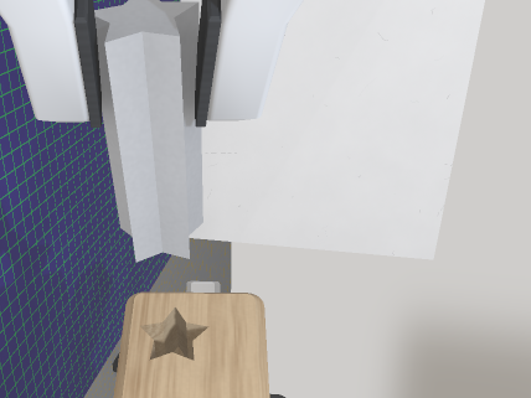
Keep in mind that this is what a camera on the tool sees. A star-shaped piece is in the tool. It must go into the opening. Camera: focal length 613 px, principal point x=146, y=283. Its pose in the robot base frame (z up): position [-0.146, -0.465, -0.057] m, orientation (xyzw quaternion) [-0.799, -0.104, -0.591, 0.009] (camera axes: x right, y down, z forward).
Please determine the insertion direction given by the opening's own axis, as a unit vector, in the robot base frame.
[0.85, -0.52, -0.07]

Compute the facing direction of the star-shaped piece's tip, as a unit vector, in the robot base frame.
[0.85, -0.52, -0.07]

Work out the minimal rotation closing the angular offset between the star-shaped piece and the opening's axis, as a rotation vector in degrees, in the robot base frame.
[0, 0, 0]

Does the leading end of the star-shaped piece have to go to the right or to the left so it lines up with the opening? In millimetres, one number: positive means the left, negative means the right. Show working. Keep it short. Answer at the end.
Tip at x=162, y=234, opening at x=173, y=335
Gap along the axis ≈ 29.1 mm
Pushed straight in, it lands at x=171, y=342
Its miss has a component of 2.3 px to the left
Scale that way ≈ 5.15 px/mm
Offset = 2.3 / 5.15 = 0.4 mm
So: -0.4

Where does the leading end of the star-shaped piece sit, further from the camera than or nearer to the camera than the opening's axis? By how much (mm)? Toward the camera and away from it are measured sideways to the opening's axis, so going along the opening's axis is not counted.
Nearer, 1.6 mm

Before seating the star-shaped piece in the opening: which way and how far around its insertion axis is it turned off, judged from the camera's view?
counterclockwise 5°

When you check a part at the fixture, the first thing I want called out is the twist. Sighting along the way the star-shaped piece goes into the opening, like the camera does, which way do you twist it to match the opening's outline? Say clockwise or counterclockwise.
clockwise
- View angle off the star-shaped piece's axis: 46 deg
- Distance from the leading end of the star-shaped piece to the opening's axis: 1.6 mm
